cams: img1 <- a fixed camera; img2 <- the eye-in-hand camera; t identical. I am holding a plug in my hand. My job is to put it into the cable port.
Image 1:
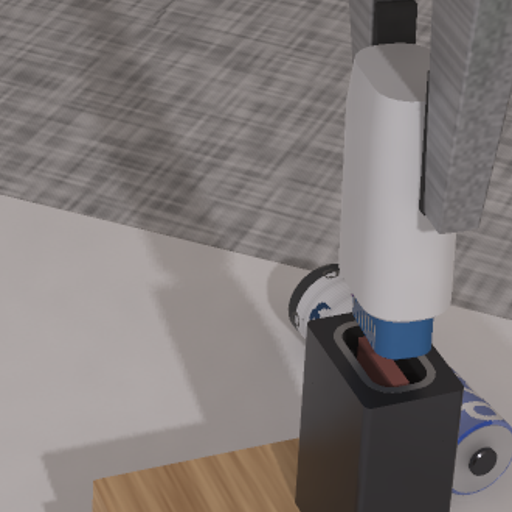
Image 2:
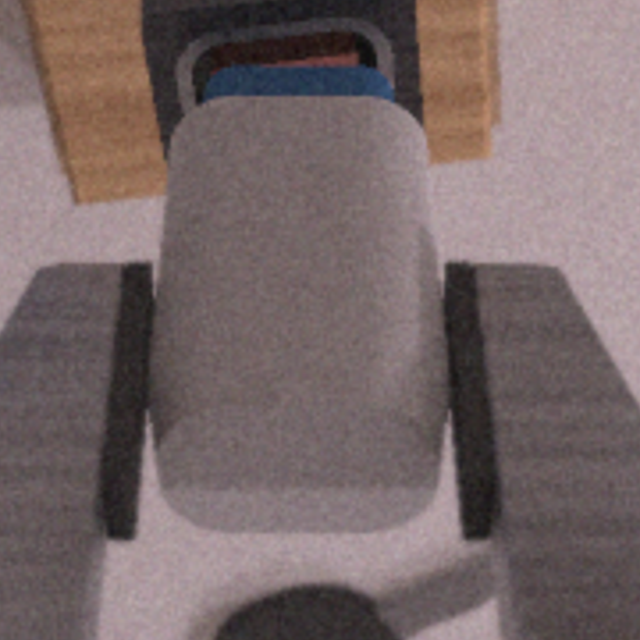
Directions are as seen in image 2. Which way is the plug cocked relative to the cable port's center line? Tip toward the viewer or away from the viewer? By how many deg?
0 deg

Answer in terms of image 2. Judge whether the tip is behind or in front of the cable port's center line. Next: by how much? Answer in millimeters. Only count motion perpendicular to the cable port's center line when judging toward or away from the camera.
0.4 mm in front

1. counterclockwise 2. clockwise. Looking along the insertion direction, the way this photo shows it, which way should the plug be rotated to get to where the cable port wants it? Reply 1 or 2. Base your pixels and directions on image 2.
1

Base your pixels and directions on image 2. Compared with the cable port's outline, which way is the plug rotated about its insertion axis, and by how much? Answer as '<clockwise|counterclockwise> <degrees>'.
clockwise 6

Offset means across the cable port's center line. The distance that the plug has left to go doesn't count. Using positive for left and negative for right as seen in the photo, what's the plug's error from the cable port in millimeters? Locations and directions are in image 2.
-0.8 mm

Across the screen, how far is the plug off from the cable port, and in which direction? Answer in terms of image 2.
0.8 mm to the right
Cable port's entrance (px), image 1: (384, 354)
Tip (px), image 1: (391, 330)
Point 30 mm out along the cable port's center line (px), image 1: (401, 160)
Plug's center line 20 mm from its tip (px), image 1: (399, 197)
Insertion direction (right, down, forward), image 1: [-0.03, 0.86, 0.52]
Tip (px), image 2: (298, 107)
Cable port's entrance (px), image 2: (286, 80)
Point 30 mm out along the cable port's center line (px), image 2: (308, 337)
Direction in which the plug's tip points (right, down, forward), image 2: [0.00, -0.64, 0.76]
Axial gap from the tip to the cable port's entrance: 4.4 mm
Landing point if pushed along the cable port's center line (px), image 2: (295, 75)
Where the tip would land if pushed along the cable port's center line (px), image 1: (388, 357)

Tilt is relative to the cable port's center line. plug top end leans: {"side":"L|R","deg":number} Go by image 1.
{"side":"L","deg":2}

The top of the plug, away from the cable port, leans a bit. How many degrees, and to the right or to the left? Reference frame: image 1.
2° to the left
